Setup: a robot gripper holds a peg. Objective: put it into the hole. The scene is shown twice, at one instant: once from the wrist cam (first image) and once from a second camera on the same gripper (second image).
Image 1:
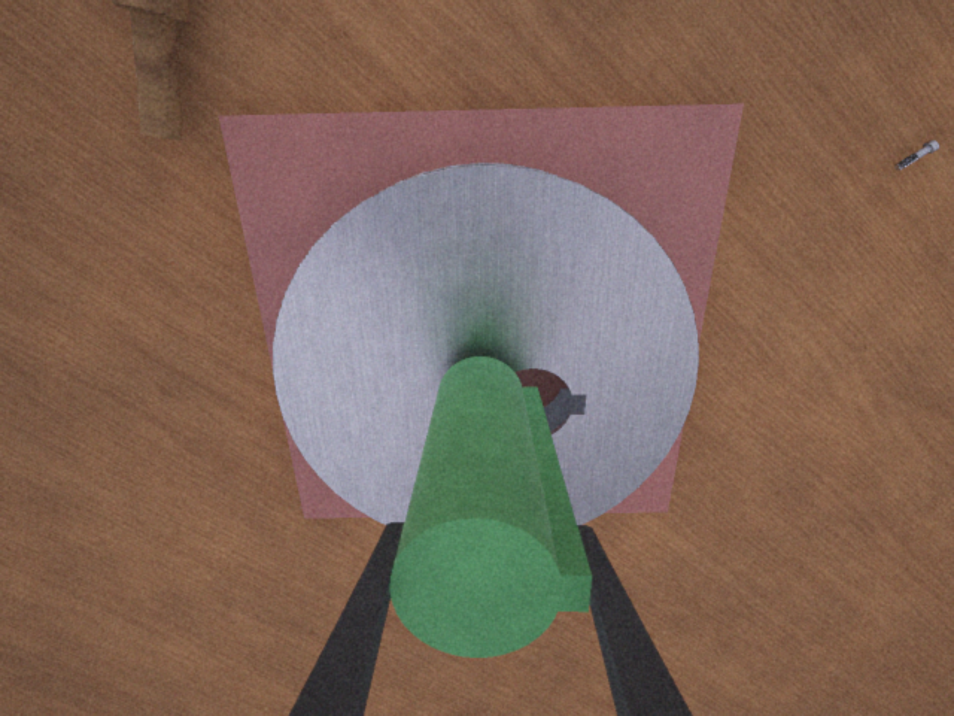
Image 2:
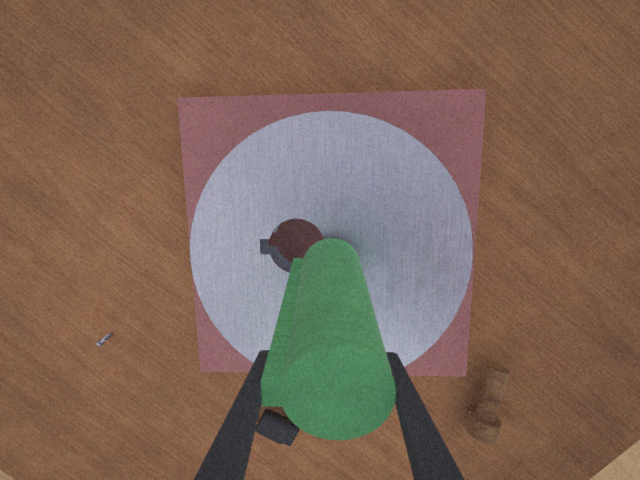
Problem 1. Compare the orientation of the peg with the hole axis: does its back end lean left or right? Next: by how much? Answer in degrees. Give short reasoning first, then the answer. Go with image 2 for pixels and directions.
Tip at (331, 265)
50 mm back along its center line: (333, 303)
If it were straight, that would be at (330, 292)
The difference has a component of 2.5 px right
At about 1.91 px/mm, that's 2.5 / 1.91 = 1.3 mm
Its back end leans asin(1.3 / 50) = 1° that way, so its tip points left
So: right, 1°

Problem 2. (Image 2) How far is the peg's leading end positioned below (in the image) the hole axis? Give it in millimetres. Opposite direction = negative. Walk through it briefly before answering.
Tip at (331, 265), hole at (296, 246)
Gap along the axis ≈ 9.7 mm
Pushed straight in, it lands at (331, 261)
Its miss has a component of 14.6 px down in the image
Scale that way ≈ 1.37 px/mm
Offset = 14.6 / 1.37 = 10.7 mm
So: 10.7

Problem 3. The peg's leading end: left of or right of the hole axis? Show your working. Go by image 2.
Tip at (331, 265), hole at (296, 246)
Gap along the axis ≈ 9.7 mm
Pushed straight in, it lands at (331, 261)
Its miss has a component of 34.9 px right
Scale that way ≈ 1.4 px/mm
Offset = 34.9 / 1.4 = 24.9 mm
So: right

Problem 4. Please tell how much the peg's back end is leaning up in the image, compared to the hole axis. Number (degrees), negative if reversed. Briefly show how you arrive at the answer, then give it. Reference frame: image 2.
Tip at (331, 265)
50 mm back along its center line: (333, 303)
If it were straight, that would be at (330, 292)
The difference has a component of 10.7 px down in the image
At about 1.81 px/mm, that's 10.7 / 1.81 = 5.9 mm
Its back end leans asin(5.9 / 50) = 7° that way, so its tip points up in the image
So: -7
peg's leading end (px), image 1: (480, 396)
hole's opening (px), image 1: (531, 405)
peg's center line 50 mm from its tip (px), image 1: (479, 453)
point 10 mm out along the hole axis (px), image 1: (533, 416)
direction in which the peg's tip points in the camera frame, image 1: [0.02, -0.28, 0.96]
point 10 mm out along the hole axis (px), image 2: (295, 249)
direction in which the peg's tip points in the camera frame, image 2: [0.02, -0.28, 0.96]
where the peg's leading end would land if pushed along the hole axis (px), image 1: (480, 386)

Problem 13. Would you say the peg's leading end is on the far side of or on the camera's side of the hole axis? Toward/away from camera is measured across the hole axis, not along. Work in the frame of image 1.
camera's side

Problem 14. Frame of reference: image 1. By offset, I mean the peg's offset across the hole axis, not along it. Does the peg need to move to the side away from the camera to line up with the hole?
Yes
